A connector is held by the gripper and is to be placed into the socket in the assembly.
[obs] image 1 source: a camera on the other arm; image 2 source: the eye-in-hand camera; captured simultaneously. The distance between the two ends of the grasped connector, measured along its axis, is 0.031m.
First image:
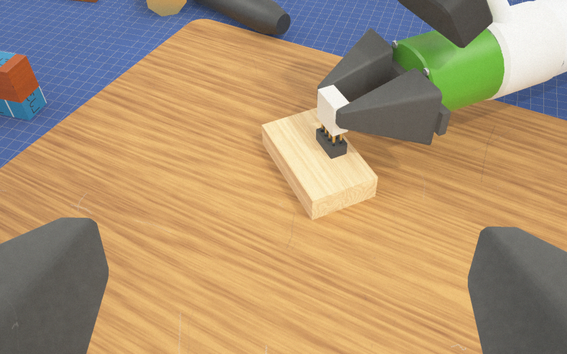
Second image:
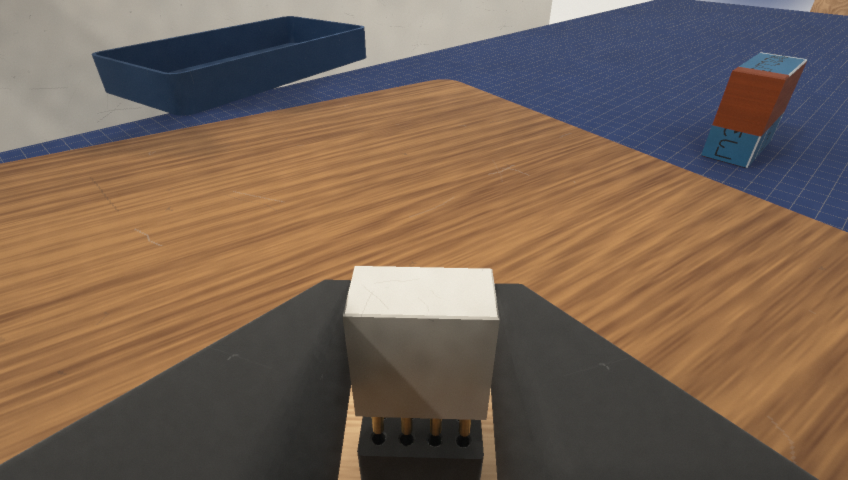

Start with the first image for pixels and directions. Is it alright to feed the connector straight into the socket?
Yes. It's lined up and straight, so guide it straight in.
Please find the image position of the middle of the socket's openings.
(331, 136)
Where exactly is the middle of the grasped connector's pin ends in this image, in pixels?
(331, 133)
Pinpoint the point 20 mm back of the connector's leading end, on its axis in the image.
(333, 109)
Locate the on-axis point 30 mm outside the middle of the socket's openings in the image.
(333, 100)
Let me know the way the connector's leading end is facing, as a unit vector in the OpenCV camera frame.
[0.02, 0.69, 0.72]
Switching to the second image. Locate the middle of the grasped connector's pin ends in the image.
(421, 417)
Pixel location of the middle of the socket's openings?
(421, 426)
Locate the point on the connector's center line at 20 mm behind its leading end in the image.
(422, 340)
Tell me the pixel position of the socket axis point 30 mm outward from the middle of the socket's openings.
(421, 305)
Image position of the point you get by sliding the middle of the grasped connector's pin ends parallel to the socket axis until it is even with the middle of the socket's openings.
(421, 426)
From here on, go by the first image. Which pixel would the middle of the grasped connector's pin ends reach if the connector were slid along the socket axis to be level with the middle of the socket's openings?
(331, 136)
